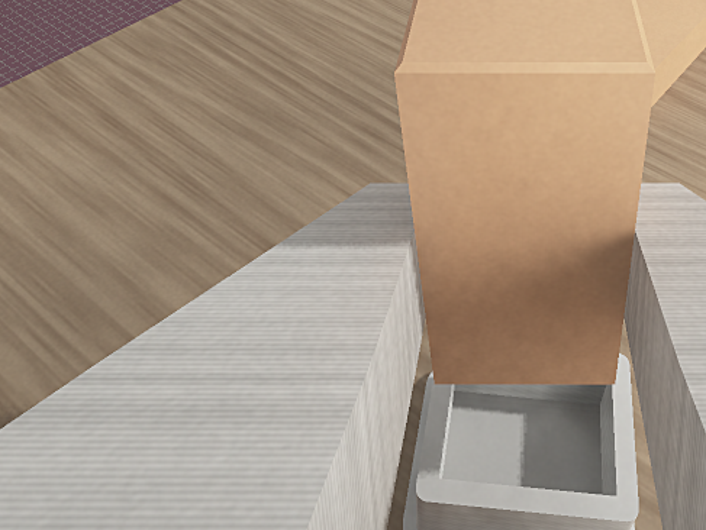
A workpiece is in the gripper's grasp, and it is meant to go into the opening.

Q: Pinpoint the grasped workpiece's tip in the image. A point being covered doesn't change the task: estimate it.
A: [524, 330]
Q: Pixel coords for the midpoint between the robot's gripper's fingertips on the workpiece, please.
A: [524, 223]
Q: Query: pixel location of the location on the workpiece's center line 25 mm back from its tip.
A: [524, 206]
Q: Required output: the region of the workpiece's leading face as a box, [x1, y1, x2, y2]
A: [440, 284, 609, 382]
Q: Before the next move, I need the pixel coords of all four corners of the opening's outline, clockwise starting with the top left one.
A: [456, 354], [611, 370], [617, 496], [438, 478]
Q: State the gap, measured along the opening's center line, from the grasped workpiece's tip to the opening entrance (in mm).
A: 17.3
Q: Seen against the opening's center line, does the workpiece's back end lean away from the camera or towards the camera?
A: away
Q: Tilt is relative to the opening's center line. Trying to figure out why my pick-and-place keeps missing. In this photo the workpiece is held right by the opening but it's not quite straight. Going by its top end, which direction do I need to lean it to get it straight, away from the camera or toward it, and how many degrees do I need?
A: Toward the camera, 3°
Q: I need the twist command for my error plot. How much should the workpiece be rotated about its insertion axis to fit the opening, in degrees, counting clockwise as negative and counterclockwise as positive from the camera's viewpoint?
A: -3°
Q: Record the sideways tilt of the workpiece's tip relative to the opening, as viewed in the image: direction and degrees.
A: Right, 6°
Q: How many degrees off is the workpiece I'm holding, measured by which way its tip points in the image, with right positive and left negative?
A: 6°
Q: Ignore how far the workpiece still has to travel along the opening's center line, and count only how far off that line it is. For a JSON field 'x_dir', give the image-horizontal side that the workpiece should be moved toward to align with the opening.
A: right
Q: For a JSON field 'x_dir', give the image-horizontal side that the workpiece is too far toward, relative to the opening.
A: left
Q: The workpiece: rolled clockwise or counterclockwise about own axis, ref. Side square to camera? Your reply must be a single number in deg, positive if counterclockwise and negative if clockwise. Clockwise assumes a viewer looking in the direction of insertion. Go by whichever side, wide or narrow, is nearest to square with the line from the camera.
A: 0
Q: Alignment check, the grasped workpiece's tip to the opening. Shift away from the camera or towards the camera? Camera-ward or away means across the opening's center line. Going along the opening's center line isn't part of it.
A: towards
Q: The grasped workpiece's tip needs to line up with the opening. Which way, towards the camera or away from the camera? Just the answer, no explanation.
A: towards
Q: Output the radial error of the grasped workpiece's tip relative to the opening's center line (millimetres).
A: 5.3
